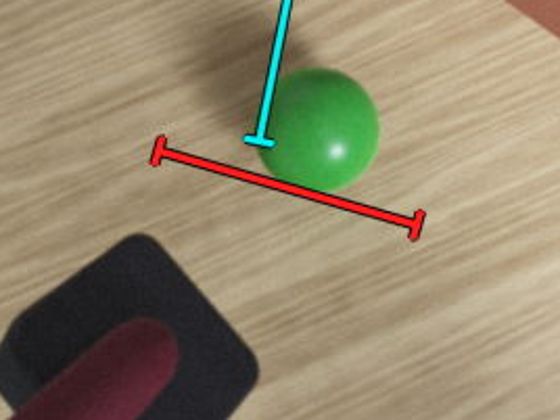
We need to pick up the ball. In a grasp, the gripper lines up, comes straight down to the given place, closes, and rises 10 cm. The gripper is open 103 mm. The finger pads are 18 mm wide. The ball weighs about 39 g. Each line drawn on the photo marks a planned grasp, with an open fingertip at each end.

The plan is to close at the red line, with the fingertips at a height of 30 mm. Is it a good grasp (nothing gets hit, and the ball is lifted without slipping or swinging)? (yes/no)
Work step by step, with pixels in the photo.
Open fingertips: (158, 150) and (416, 225)
Way in: clear.
The fingers overlap it by 14 mm from their tips.
They only catch its edge, so the first finger pushes it aside.
Answer: no
